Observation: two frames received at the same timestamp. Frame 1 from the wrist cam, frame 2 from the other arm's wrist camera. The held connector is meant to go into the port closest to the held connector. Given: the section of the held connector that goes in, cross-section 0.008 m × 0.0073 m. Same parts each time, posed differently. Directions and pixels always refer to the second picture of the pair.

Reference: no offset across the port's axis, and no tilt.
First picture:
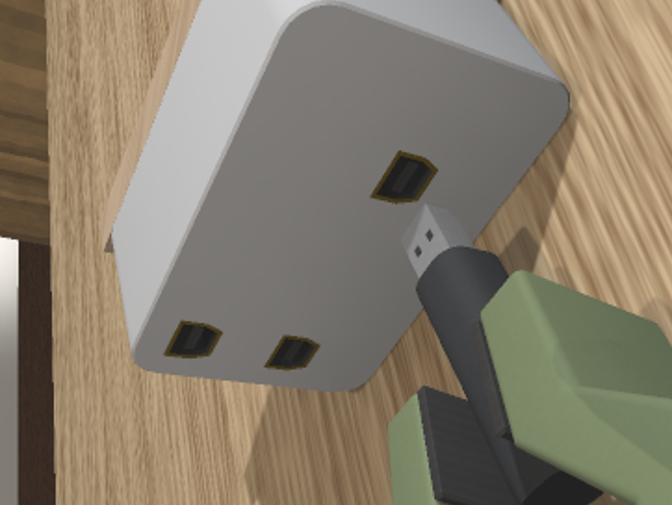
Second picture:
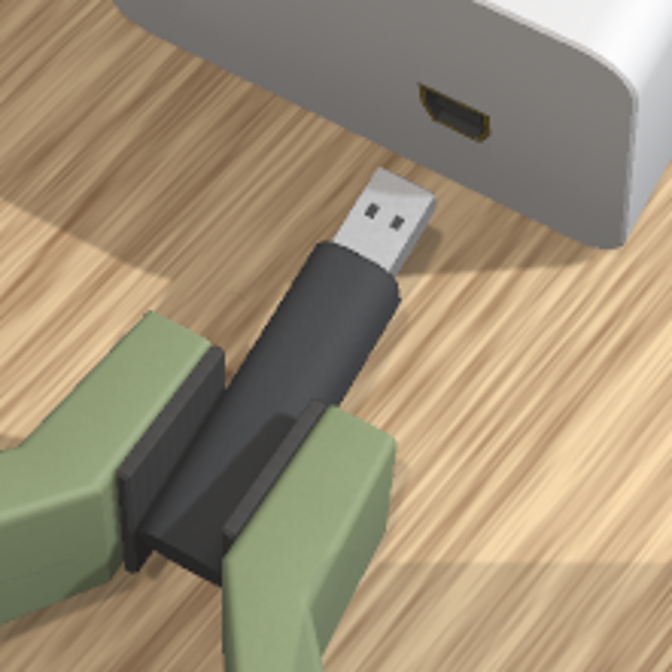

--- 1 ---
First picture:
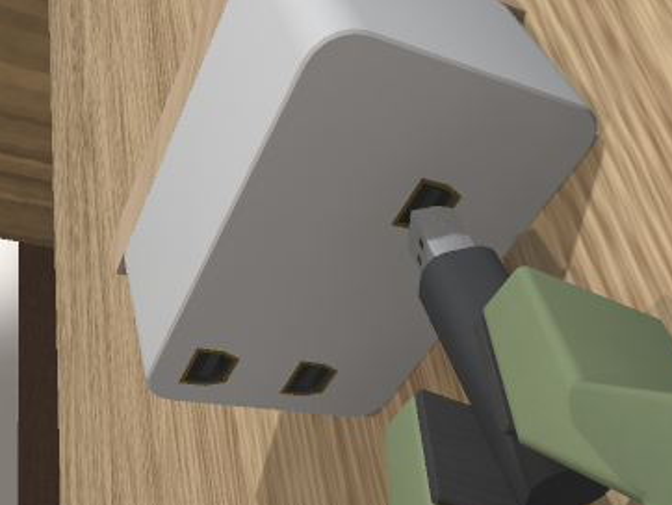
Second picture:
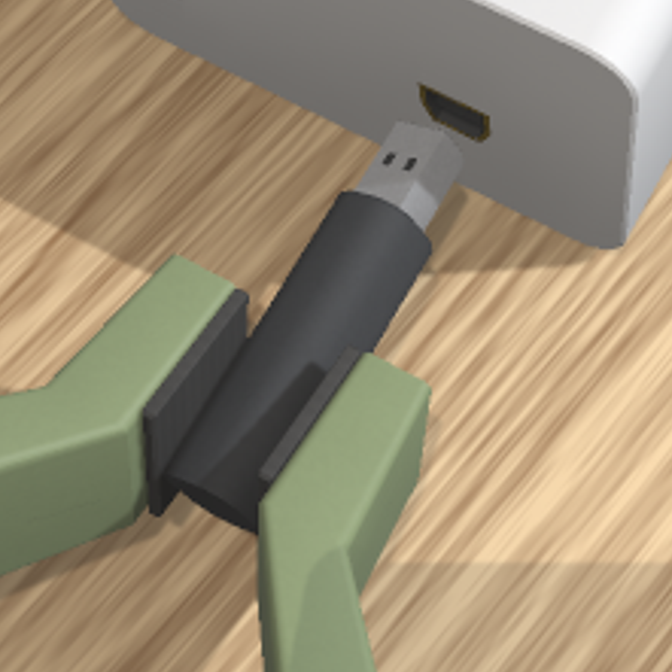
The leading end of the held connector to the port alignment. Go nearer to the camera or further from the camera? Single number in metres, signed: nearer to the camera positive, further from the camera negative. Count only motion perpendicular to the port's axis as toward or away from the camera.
-0.0021

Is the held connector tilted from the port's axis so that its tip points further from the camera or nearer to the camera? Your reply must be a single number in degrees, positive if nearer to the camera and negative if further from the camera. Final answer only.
0
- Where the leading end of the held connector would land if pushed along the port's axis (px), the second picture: (455, 108)
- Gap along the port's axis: 0.0052 m

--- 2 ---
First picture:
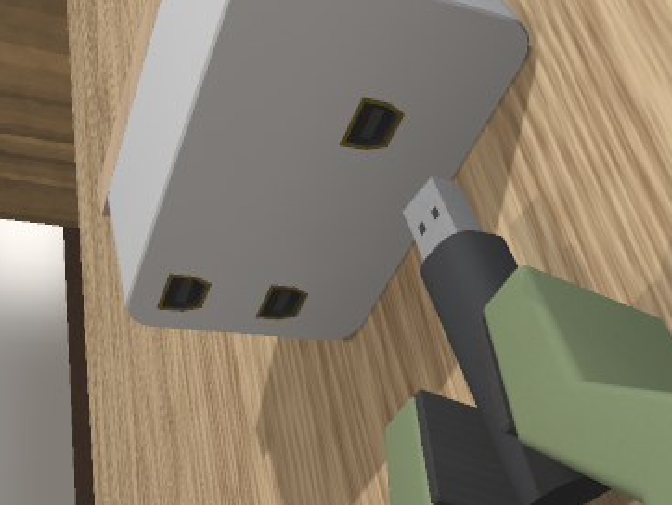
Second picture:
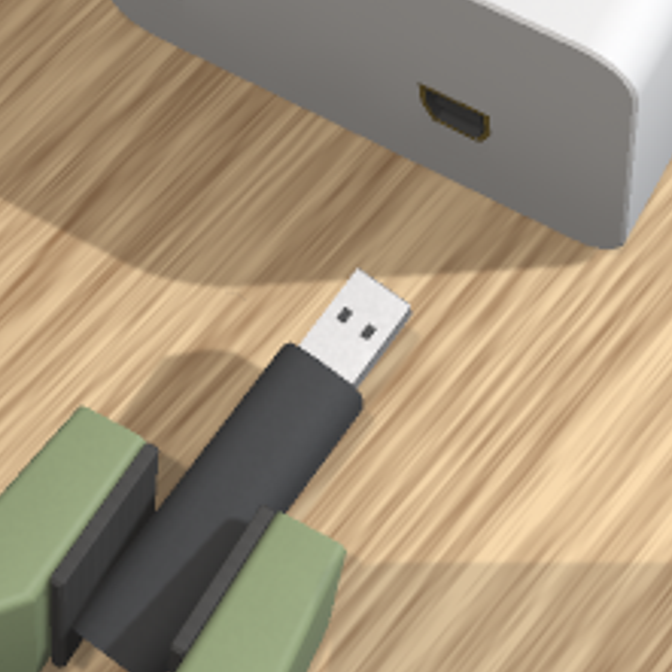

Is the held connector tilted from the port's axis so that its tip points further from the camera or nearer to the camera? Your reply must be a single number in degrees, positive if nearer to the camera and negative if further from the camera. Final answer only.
6
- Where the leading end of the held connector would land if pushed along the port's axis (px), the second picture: (484, 130)
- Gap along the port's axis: 0.0248 m

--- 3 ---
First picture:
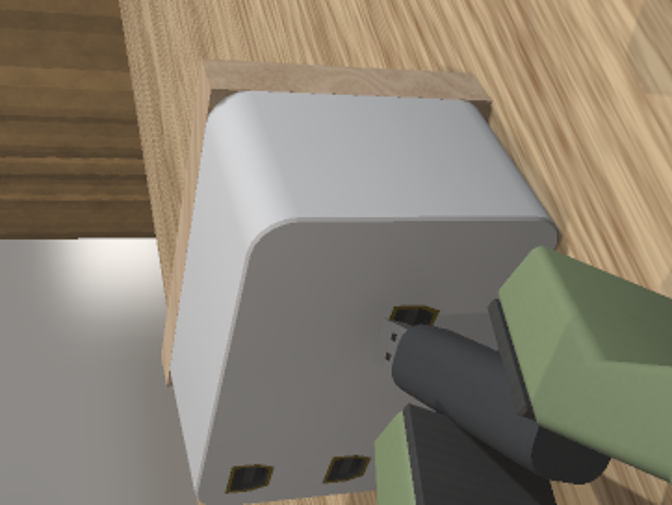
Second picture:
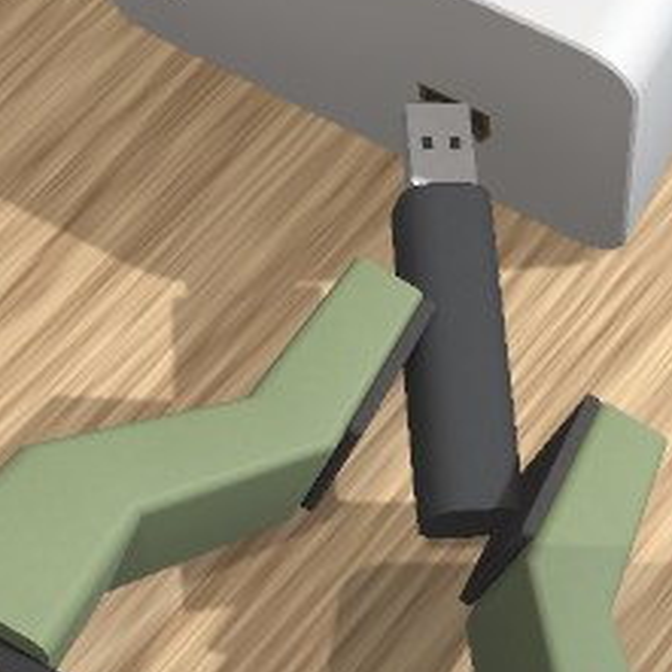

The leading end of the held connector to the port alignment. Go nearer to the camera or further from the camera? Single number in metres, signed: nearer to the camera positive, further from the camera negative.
-0.0027
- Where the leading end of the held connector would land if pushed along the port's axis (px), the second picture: (441, 98)
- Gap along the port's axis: 0.0027 m

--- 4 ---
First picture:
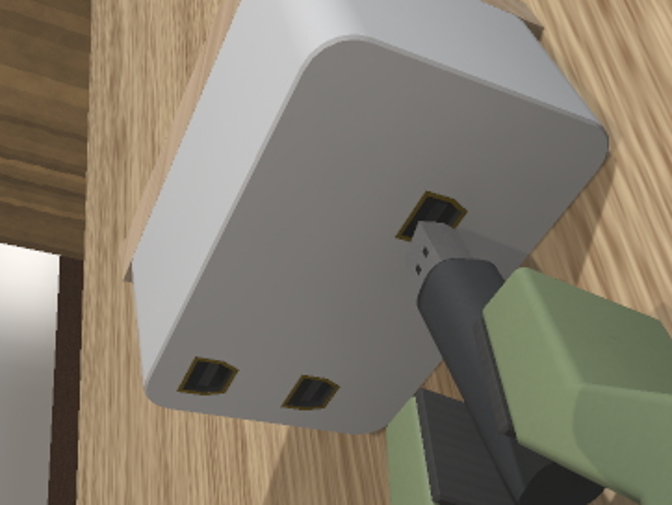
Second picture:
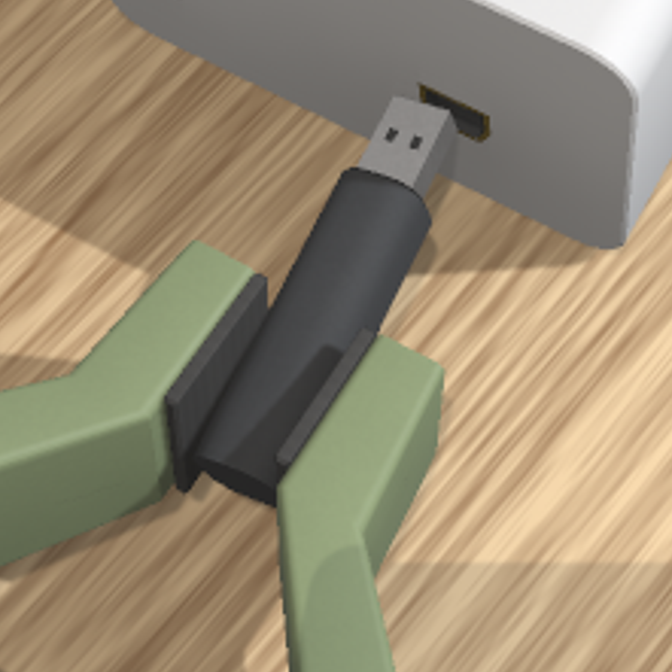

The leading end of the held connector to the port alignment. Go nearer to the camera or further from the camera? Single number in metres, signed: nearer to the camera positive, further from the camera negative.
0.0019

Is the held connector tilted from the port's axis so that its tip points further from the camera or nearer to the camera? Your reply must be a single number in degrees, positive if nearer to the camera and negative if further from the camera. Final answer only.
-1
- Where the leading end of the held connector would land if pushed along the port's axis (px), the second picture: (434, 108)
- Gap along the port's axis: 0.0012 m

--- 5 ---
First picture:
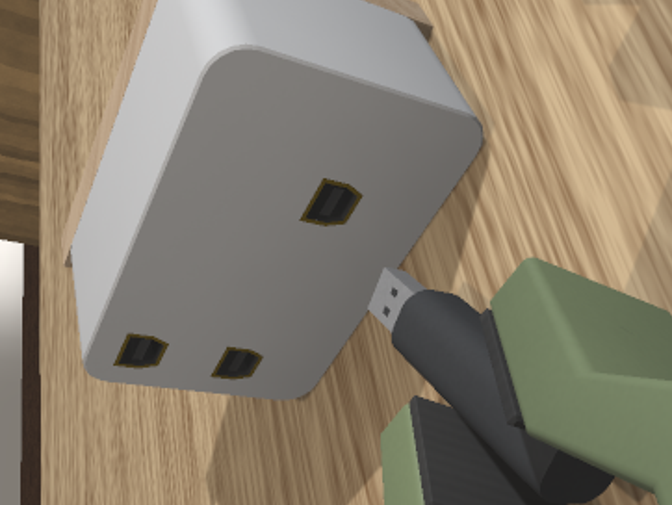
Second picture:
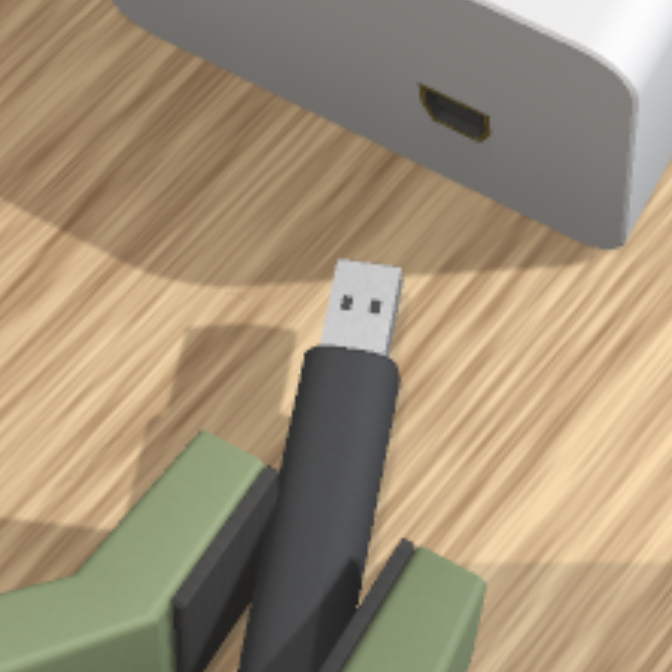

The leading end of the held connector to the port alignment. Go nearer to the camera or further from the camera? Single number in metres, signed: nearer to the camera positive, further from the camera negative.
0.0052
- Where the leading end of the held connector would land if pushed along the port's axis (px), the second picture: (456, 133)
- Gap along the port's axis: 0.0218 m
